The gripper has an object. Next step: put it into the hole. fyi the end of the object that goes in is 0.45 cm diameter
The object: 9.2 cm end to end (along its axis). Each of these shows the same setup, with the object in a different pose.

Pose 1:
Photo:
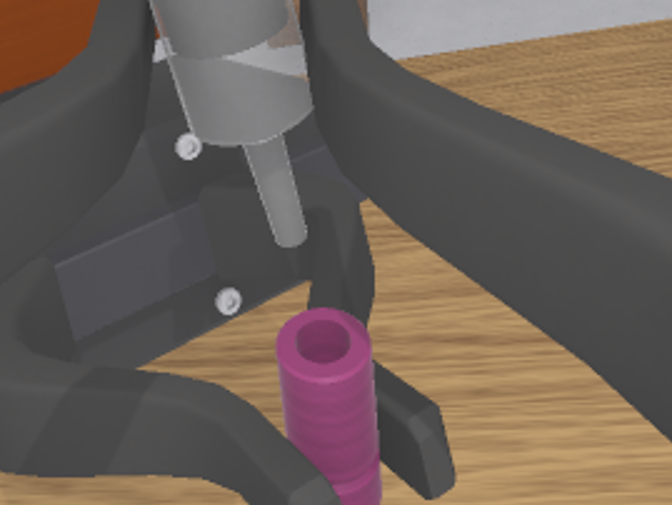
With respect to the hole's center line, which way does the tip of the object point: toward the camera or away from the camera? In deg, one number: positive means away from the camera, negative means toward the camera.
-3.2
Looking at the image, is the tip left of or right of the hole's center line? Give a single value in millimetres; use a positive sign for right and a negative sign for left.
-2.3
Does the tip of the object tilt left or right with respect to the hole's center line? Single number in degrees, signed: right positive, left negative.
9.3
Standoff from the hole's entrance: 10.6 mm

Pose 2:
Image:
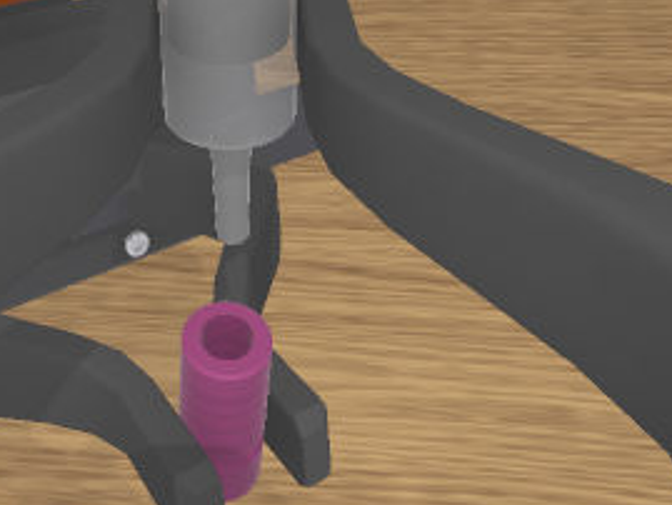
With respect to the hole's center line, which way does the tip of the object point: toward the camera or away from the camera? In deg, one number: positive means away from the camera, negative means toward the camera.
-4.3
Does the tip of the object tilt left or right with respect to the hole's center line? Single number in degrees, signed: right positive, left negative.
4.0
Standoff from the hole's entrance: 11.4 mm

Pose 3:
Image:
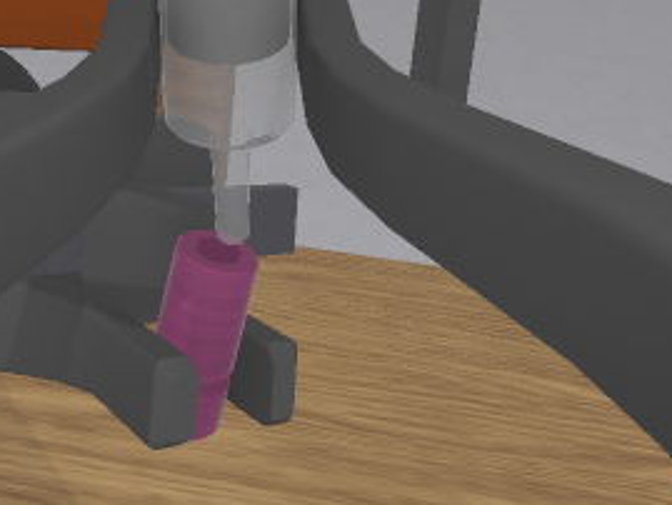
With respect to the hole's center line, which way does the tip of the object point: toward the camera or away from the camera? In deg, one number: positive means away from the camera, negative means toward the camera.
15.8
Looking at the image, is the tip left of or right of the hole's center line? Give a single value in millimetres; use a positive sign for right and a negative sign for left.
1.2
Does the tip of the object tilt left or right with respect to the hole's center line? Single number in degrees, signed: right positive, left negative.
12.1
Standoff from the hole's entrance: 6.3 mm

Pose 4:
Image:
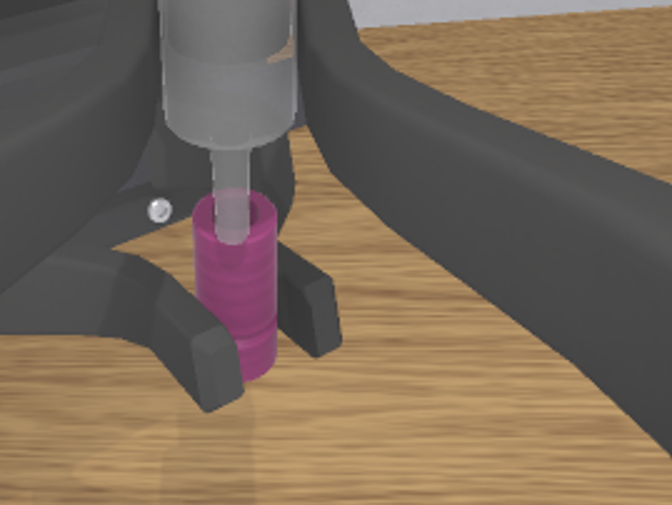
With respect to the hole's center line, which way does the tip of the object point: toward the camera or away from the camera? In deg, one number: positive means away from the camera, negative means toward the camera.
-0.1
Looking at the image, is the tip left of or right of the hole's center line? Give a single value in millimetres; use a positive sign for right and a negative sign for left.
-0.3
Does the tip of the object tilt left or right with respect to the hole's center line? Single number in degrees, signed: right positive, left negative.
-0.1
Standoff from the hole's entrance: 3.2 mm

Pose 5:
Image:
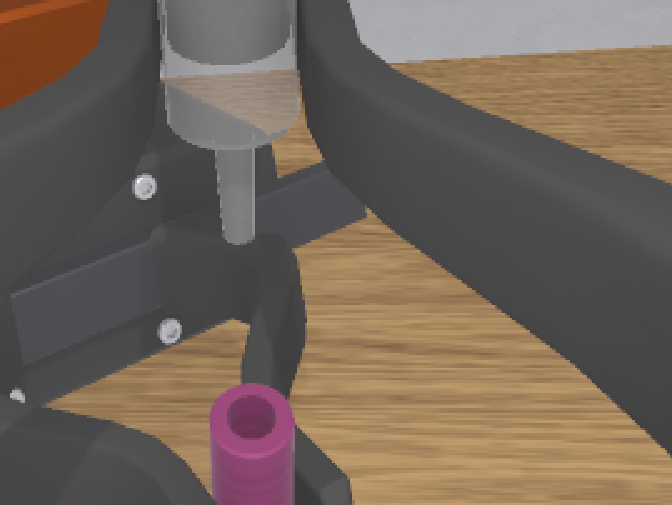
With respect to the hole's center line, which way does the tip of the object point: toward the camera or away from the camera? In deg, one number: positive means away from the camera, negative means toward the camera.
0.0
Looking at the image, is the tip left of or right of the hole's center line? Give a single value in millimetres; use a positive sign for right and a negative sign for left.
-1.2
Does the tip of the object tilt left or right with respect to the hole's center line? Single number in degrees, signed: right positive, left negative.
1.5
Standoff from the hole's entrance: 27.1 mm

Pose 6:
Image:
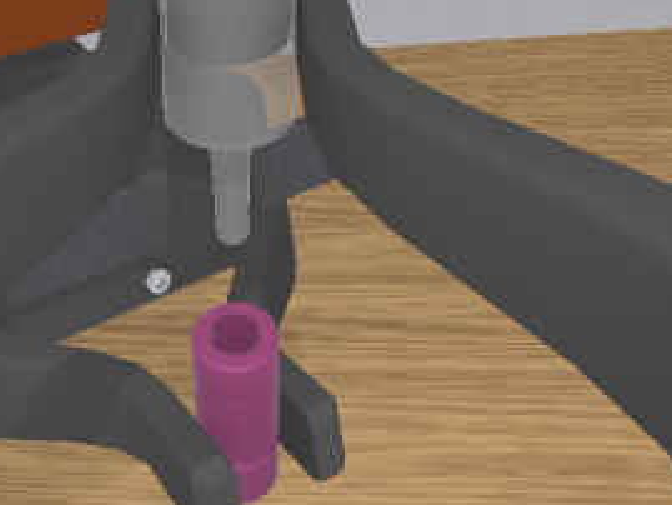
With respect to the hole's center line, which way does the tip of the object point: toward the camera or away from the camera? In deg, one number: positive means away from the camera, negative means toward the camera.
0.0
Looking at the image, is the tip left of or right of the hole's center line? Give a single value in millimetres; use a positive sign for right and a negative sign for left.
0.0
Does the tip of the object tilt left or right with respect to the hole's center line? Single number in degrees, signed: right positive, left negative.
0.0
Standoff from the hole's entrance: 14.9 mm

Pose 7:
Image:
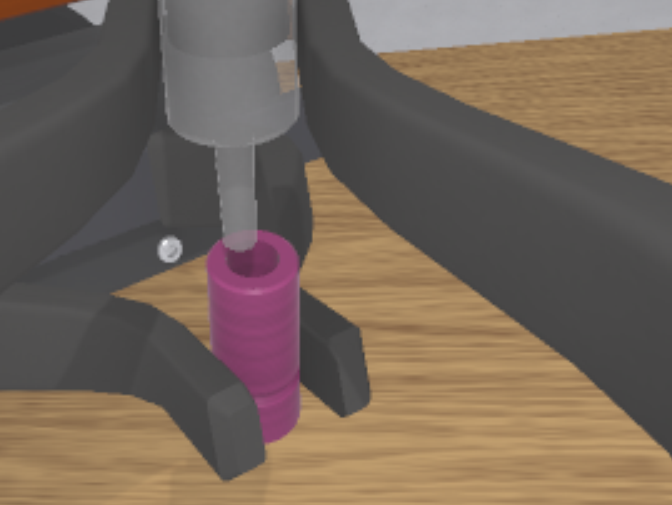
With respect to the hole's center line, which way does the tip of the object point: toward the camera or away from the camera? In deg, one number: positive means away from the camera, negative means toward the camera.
-1.8
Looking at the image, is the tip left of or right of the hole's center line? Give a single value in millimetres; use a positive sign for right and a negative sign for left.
-1.4
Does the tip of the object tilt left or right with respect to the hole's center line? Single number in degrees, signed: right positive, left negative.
0.9
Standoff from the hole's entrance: 2.8 mm

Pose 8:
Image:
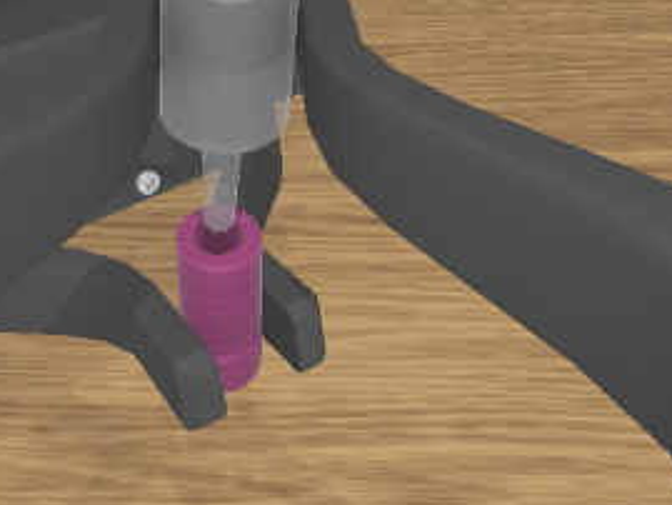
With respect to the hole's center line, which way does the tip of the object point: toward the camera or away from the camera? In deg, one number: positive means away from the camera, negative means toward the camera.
0.3
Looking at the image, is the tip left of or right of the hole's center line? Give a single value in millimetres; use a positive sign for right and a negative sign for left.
0.1
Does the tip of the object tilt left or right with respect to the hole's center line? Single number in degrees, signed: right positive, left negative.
-3.2
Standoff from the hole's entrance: 4.6 mm
